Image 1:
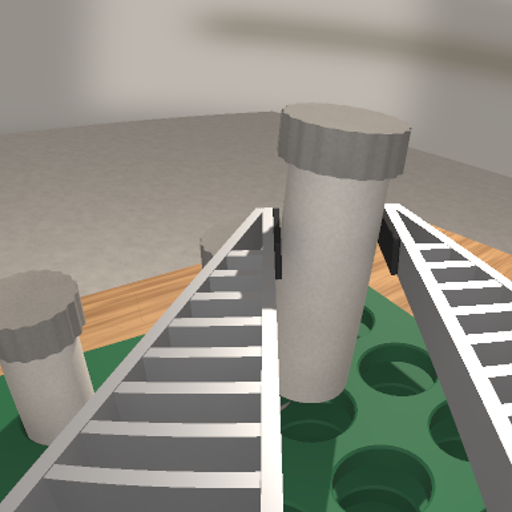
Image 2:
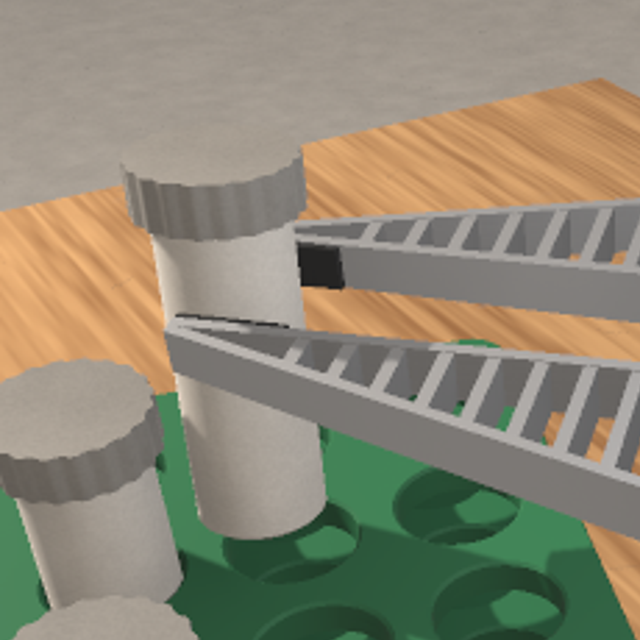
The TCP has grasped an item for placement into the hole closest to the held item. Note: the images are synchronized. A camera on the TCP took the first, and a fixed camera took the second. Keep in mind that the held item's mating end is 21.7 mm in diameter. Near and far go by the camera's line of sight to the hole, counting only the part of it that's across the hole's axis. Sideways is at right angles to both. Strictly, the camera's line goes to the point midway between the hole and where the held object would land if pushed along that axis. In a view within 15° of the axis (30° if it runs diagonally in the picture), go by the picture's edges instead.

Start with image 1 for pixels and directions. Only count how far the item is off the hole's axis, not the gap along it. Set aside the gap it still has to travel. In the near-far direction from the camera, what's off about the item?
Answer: It's too far from the camera.
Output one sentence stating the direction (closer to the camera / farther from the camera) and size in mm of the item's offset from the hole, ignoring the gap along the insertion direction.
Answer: The item is 3 mm farther from the camera.
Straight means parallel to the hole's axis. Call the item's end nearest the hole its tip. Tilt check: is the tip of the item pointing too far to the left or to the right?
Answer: left
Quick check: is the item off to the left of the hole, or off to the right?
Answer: It's off to the left.
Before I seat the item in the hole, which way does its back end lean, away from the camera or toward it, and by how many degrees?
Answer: Away from the camera, by 2 degrees.
